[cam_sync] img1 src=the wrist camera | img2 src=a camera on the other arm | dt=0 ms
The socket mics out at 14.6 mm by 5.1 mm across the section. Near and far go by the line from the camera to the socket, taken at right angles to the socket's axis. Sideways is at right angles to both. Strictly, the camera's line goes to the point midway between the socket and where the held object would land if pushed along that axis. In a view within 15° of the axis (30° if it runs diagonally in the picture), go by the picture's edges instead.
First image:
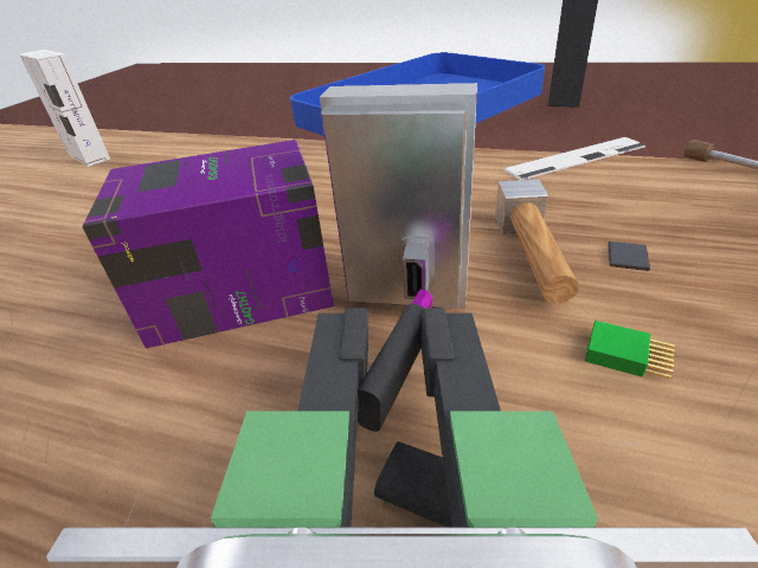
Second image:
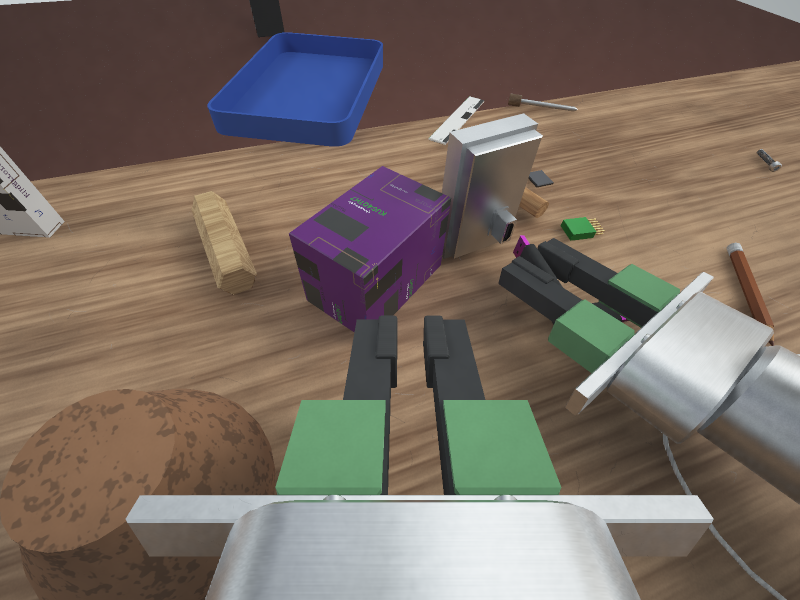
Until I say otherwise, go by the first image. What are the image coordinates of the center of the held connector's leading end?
(425, 306)
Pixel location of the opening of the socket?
(414, 280)
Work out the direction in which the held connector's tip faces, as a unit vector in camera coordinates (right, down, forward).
[0.40, -0.58, 0.71]
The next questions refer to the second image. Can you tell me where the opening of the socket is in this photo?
(508, 232)
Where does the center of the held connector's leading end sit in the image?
(519, 243)
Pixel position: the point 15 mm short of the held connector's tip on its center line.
(530, 260)
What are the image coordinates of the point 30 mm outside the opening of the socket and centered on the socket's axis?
(539, 263)
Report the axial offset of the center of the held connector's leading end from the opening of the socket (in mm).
7.2 mm
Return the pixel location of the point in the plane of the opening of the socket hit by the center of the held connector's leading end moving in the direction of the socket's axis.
(512, 236)
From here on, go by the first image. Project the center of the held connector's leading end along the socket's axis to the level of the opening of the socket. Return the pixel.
(428, 293)
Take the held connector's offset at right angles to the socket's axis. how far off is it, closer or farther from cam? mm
farther, 4.5 mm
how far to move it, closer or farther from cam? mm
closer, 4.5 mm
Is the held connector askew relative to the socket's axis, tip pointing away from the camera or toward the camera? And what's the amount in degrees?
toward, 2°
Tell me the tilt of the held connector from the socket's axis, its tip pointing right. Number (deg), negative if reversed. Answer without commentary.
12
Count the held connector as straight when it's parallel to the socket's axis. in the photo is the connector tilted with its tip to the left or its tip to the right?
right
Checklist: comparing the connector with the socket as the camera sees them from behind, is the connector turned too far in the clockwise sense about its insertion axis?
Yes
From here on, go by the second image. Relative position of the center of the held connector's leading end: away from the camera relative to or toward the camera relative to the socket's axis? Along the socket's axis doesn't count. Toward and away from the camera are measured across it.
away
